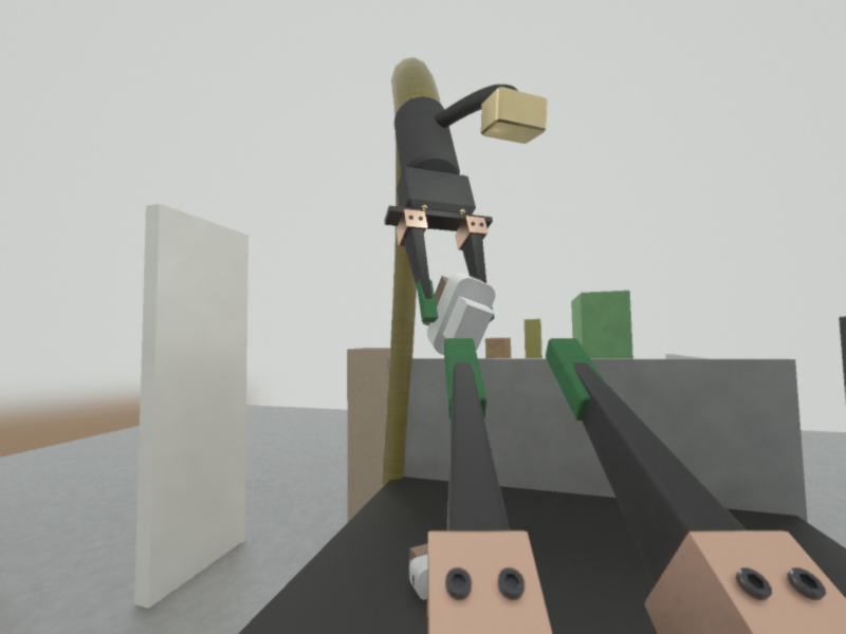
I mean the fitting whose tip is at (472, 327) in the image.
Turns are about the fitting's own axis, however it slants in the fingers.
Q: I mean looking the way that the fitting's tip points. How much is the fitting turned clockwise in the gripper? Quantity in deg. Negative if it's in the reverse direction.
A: -16.4

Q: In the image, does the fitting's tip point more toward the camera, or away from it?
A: Toward
